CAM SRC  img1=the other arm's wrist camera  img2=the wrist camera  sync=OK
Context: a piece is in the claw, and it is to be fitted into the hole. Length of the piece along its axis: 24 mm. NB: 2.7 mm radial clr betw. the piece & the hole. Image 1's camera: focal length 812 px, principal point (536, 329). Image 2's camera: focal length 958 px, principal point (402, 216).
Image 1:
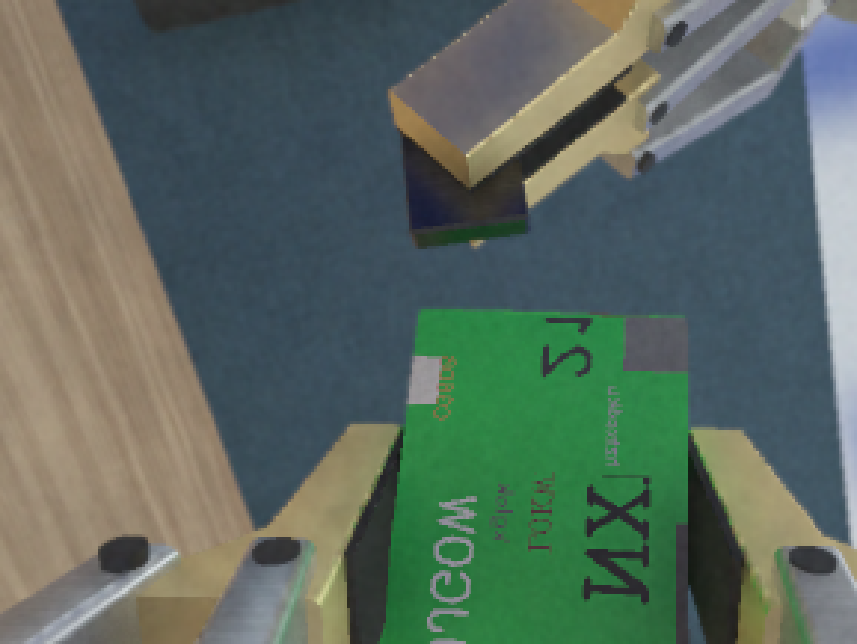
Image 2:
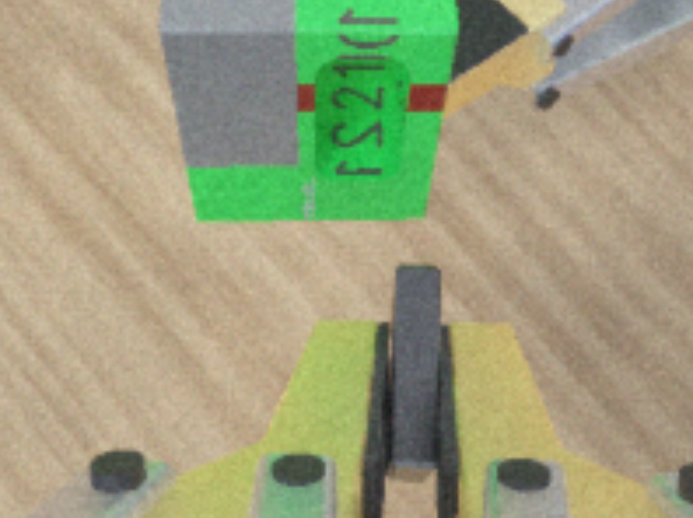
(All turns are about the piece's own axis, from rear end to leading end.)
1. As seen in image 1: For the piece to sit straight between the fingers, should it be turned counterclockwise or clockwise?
Clockwise
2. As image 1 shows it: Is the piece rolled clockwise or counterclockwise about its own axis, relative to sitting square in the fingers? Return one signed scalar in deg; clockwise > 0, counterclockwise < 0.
-3
